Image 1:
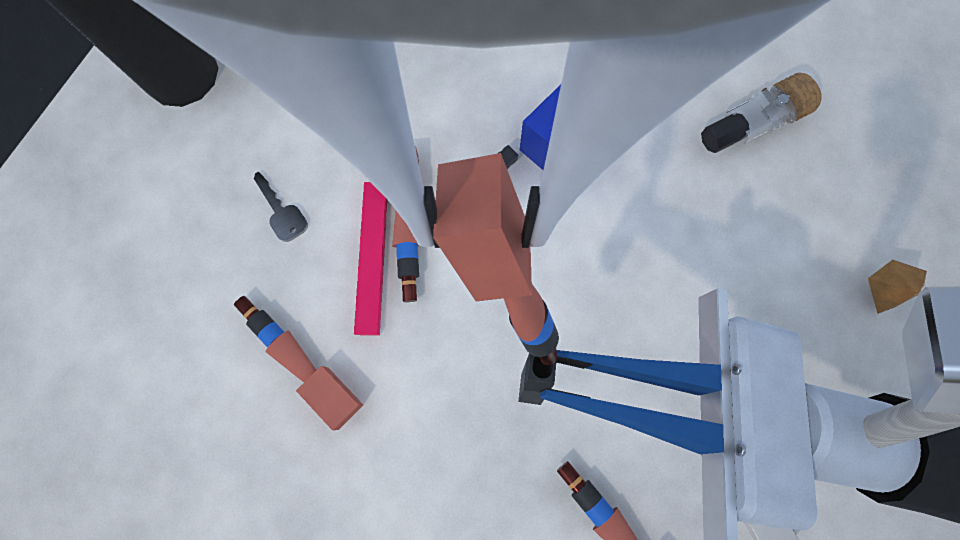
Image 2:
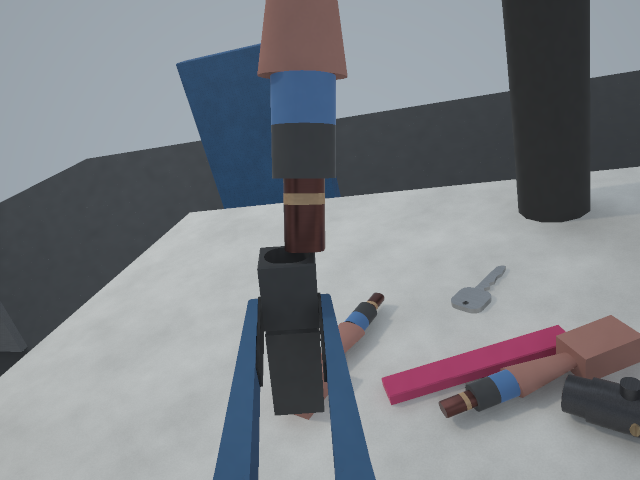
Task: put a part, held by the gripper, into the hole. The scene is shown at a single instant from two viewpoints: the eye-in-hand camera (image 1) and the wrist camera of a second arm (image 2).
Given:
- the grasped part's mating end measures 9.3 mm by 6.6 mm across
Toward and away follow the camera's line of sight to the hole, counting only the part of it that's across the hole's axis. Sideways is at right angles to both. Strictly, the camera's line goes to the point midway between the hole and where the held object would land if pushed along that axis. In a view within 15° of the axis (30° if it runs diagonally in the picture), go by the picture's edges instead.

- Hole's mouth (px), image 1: (542,365)
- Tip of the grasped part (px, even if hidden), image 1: (548,353)
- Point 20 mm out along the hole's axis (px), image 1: (549,351)
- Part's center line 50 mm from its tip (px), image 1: (520,297)
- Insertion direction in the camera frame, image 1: [-0.02, 0.40, 0.92]
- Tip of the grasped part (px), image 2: (304,250)
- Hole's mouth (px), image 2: (286,255)
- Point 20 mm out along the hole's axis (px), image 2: (279,171)
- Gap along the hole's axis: 0.0017 m
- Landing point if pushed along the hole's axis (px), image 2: (305,257)
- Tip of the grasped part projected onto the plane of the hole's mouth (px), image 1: (548,355)
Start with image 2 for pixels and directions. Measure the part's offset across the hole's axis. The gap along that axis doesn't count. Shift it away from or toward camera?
Away
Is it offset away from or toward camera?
Toward
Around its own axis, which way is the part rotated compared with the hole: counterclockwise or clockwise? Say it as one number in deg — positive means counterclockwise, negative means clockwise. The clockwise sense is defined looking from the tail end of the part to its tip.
7.8
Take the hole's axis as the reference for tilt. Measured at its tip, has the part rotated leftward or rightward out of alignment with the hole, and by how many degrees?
Leftward, 3.7°
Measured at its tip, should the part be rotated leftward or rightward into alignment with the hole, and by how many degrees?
Rightward, 3.7°
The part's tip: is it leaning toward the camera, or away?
toward
